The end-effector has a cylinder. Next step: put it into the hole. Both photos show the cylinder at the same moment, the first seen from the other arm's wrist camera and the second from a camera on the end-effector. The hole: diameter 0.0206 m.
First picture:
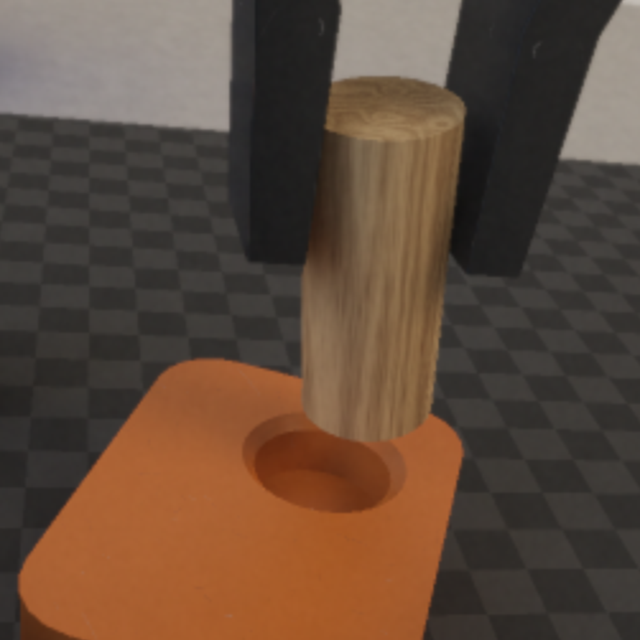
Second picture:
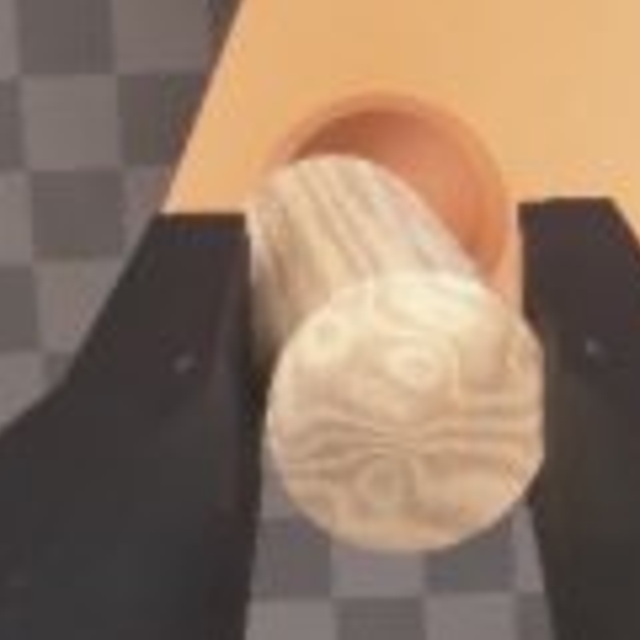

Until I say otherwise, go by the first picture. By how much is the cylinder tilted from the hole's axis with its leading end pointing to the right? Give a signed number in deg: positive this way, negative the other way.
7
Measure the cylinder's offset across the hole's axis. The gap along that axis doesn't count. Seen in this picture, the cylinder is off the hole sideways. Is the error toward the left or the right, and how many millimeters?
Toward the right, 4.2 mm
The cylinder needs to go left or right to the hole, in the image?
Left
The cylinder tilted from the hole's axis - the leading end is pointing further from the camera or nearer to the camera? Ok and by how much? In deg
6° further
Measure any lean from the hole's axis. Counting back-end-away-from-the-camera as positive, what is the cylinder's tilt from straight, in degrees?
-6 degrees
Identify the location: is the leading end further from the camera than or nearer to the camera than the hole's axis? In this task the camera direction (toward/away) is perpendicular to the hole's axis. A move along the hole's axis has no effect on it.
Further
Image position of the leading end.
[366, 399]
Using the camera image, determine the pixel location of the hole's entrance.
[324, 459]
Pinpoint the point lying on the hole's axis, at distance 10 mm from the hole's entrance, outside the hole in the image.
[335, 403]
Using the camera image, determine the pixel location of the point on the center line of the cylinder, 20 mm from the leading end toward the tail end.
[373, 279]
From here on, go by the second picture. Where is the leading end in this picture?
[331, 258]
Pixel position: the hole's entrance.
[380, 219]
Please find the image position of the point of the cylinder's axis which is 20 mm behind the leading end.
[362, 317]
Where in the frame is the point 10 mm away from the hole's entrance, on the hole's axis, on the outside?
[381, 250]
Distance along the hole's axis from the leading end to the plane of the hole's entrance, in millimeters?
10.6 mm
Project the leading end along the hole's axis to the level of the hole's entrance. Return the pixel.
[333, 224]
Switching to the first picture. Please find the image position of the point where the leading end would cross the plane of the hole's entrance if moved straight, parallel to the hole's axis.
[353, 458]
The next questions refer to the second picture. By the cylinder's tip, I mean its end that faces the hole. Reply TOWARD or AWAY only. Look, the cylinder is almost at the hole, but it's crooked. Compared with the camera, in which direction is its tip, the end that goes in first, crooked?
AWAY
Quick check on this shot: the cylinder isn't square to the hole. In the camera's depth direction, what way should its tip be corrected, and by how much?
Toward the camera, 4°
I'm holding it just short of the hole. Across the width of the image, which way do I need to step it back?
To the right.
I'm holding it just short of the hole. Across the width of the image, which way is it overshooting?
To the left.
